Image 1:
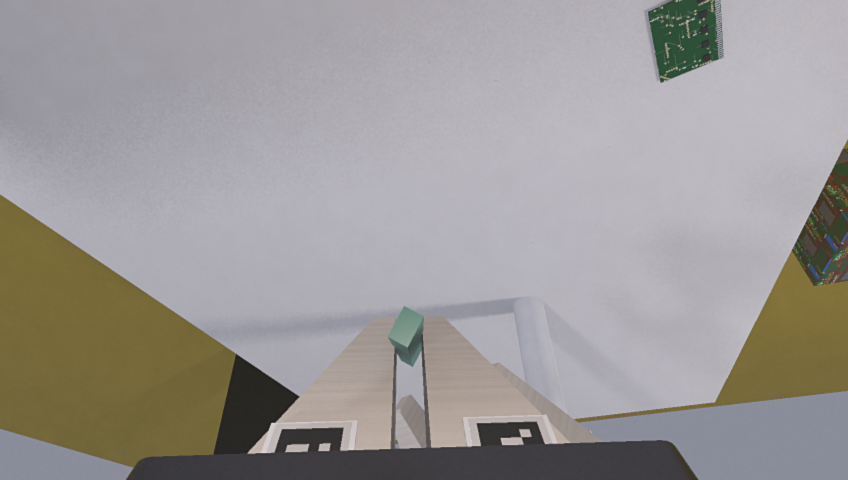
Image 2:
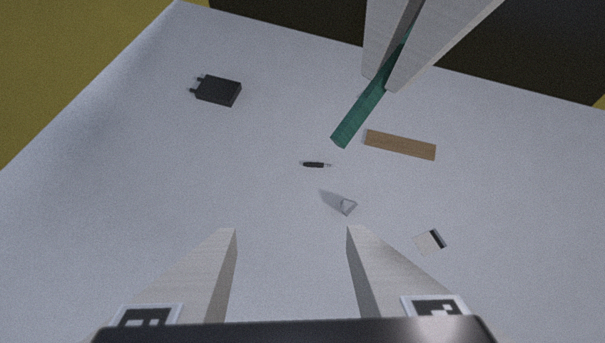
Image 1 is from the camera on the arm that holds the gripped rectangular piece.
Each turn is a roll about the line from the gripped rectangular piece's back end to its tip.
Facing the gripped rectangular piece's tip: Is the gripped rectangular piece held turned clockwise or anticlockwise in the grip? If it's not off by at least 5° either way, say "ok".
Anticlockwise

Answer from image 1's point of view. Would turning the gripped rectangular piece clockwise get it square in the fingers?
No
